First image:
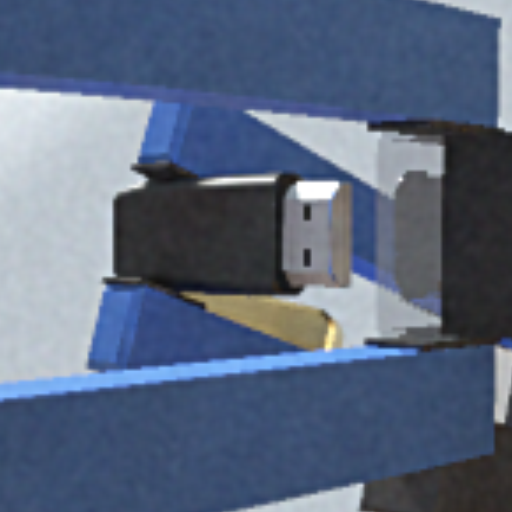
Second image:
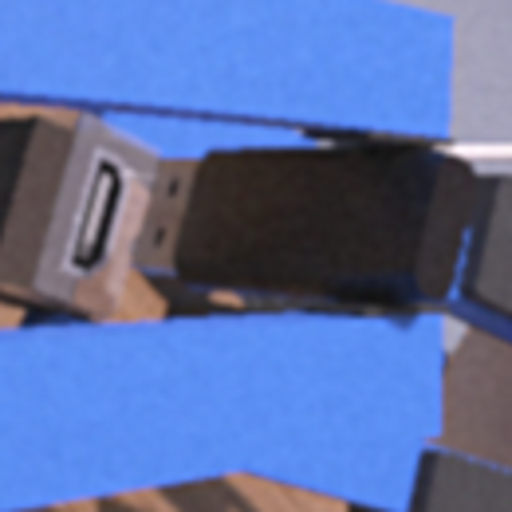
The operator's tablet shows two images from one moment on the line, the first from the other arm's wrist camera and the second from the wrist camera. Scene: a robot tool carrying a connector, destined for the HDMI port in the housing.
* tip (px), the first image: (341, 235)
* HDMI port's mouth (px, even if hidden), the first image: (410, 234)
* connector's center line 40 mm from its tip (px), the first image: (149, 235)
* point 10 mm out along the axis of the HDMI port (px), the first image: (351, 234)
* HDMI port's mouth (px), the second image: (99, 216)
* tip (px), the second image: (156, 218)
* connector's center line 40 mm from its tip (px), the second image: (408, 225)
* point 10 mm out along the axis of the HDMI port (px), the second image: (148, 217)
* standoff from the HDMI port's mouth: 11.7 mm
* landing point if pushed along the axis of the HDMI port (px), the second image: (99, 217)
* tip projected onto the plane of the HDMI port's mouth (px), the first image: (410, 235)

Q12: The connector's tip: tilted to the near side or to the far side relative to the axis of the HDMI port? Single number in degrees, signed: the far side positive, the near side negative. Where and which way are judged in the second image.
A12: 0

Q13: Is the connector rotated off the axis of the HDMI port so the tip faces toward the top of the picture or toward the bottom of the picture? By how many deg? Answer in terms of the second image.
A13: 0°
